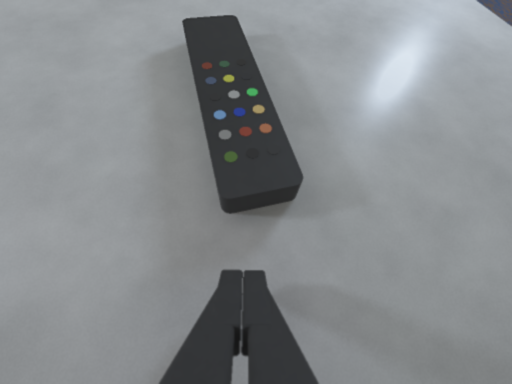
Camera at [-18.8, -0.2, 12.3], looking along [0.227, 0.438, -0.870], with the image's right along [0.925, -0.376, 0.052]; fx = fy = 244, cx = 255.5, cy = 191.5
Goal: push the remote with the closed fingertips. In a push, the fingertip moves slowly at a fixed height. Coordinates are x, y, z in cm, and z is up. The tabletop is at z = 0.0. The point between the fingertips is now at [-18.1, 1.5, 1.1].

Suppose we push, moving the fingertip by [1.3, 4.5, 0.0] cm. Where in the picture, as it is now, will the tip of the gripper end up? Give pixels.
[236, 187]

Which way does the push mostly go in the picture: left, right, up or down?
up

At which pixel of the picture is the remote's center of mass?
[230, 94]

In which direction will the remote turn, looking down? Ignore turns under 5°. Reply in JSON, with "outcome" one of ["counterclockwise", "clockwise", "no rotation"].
{"outcome": "no rotation"}

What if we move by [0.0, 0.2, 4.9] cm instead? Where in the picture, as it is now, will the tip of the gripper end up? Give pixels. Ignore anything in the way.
[241, 240]

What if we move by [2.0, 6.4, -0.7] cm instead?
[235, 164]

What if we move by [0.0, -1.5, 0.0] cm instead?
[255, 316]

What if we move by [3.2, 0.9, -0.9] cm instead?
[294, 242]
